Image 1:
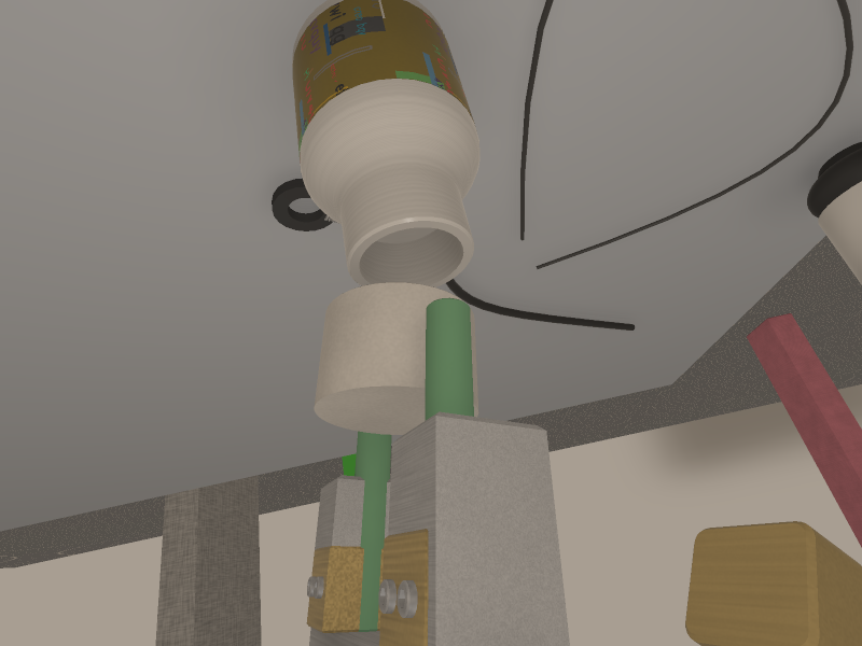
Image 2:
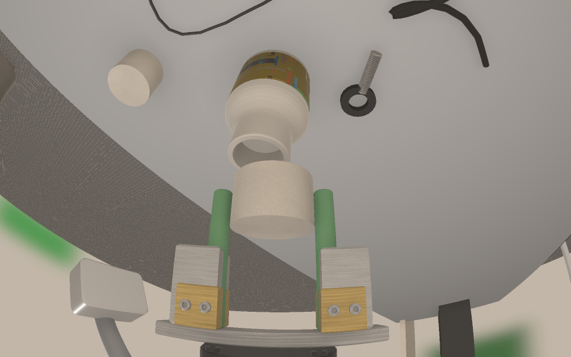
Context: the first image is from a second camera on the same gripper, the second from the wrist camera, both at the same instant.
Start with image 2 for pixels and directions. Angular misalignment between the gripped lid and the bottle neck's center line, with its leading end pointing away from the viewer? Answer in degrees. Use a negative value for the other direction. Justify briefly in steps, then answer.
If it were straight, the gripped lid would be seen about 53° from end-on
It's seen about 63° from end-on
Its back end leans 63 - 53 = 10° away from the viewer, so its leading end points toward the viewer
Answer: -10
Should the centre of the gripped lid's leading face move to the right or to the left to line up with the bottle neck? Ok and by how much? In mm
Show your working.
Leading end at [273, 180], bottle neck at [258, 158]
Gap along the axis ≈ 12.1 mm
Pushed straight on, it lands at [276, 161]
Its miss has a component of 18.2 px to the right
Scale that way ≈ 1.98 px/mm
Offset = 18.2 / 1.98 = 9.2 mm
Answer: left, 9.2 mm
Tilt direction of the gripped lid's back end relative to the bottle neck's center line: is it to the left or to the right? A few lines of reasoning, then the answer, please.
Leading end at [273, 180]
20 mm back along its center line: [272, 220]
If it were straight, that would be at [268, 216]
The difference has a component of 4.6 px to the right
At about 2.27 px/mm, that's 4.6 / 2.27 = 2.0 mm
Its back end leans asin(2.0 / 20) = 6° that way, so its leading end points to the left
Answer: right
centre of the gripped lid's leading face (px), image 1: [400, 321]
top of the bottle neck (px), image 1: [412, 261]
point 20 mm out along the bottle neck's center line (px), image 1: [426, 331]
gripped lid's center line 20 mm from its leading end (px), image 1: [397, 396]
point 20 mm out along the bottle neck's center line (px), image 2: [251, 190]
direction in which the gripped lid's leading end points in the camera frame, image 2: [0.00, -0.89, 0.46]
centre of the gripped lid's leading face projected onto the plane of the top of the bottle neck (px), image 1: [393, 281]
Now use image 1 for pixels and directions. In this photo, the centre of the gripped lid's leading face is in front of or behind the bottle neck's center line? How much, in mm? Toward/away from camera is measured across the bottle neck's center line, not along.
behind, 7.3 mm
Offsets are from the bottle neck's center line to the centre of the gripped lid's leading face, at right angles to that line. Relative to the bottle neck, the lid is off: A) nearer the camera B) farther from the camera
B
